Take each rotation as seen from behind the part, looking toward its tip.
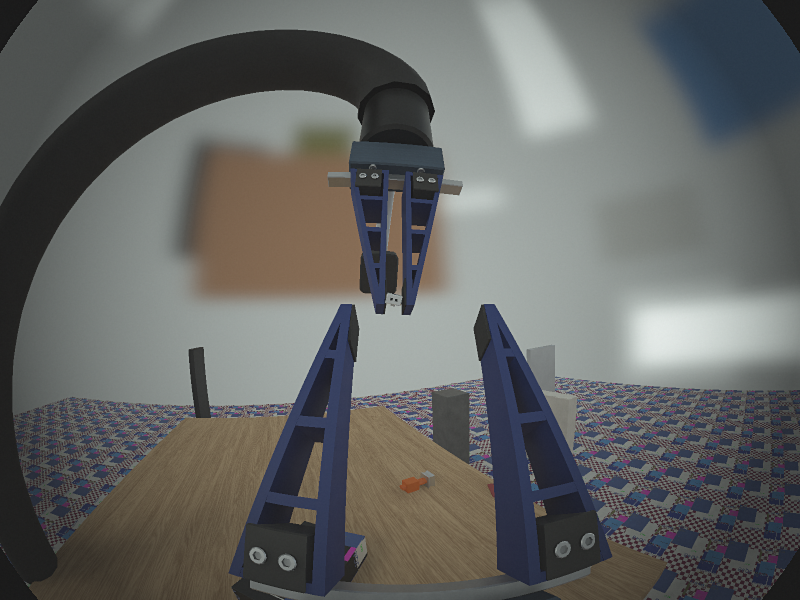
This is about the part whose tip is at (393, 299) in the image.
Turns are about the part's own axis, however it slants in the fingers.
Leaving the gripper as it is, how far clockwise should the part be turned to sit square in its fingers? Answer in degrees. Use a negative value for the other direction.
10.3

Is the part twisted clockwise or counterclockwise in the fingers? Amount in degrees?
counterclockwise, 10.3°
